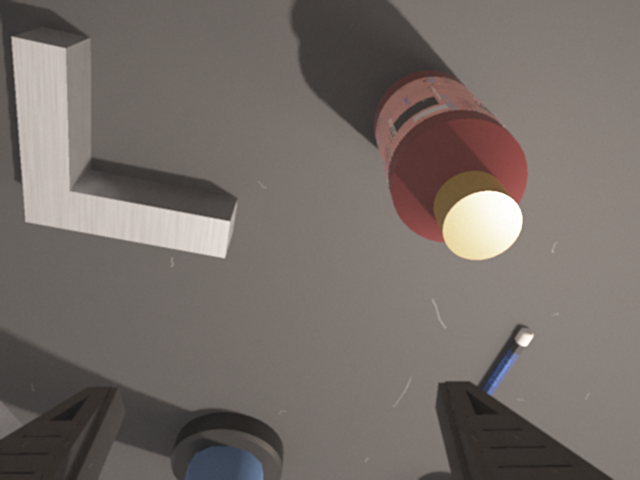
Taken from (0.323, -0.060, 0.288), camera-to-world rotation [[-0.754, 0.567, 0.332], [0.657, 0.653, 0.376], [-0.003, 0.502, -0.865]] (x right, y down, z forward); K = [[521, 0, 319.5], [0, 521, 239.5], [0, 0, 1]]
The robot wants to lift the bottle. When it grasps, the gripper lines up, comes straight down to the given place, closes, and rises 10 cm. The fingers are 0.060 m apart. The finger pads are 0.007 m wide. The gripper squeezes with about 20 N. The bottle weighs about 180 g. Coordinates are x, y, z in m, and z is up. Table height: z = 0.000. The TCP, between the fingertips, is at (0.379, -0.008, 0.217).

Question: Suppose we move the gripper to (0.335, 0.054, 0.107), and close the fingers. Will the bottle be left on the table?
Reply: No

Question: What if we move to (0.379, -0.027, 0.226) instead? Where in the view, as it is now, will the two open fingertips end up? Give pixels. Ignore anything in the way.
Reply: (11, 377) and (378, 371)

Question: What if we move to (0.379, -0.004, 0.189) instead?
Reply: (175, 320) and (425, 316)

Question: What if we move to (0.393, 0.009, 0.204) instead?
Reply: (162, 424) and (418, 420)

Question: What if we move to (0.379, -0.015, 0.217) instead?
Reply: (90, 377) and (412, 372)

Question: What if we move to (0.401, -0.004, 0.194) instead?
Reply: (110, 377) and (353, 373)

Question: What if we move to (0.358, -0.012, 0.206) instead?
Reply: (192, 291) and (503, 286)

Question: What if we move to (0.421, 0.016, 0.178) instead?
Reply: (141, 409) and (341, 406)

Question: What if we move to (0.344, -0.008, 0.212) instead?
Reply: (255, 286) and (596, 280)
